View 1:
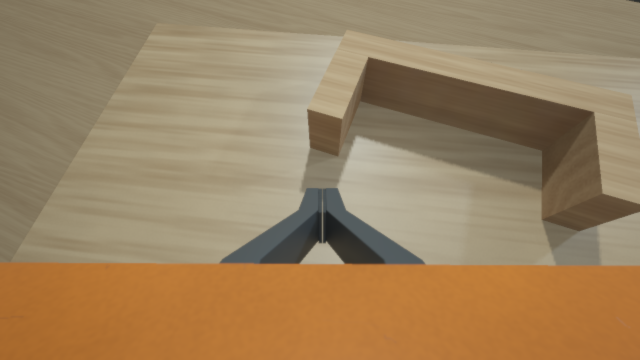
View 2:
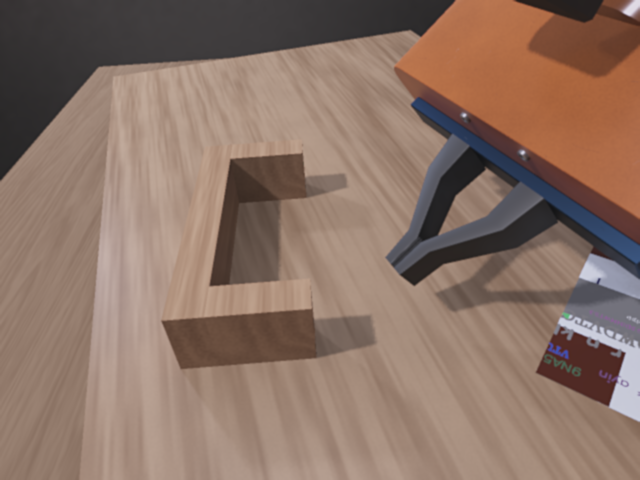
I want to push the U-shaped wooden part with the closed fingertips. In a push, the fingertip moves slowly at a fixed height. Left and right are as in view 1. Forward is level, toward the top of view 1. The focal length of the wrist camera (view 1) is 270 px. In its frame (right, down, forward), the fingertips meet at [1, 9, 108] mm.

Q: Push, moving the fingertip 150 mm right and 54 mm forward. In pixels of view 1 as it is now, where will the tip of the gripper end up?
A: [630, 98]

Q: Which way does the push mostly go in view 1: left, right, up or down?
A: right

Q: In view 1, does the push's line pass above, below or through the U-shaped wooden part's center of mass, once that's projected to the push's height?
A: Below it

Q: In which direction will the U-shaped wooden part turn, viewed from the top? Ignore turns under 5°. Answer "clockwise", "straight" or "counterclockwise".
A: counterclockwise
